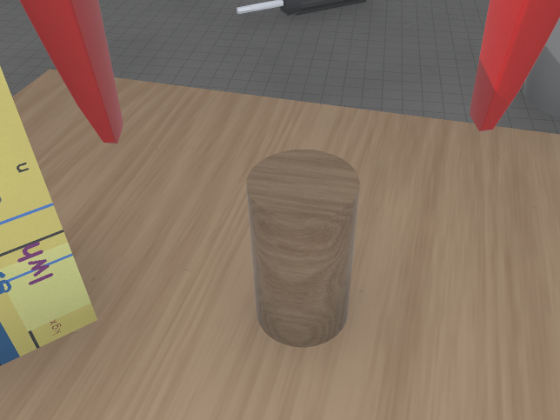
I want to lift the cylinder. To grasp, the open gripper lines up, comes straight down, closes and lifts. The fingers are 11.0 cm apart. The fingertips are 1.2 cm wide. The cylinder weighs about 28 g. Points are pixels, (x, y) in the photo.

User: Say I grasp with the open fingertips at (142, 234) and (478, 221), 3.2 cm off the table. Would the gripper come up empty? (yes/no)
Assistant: no
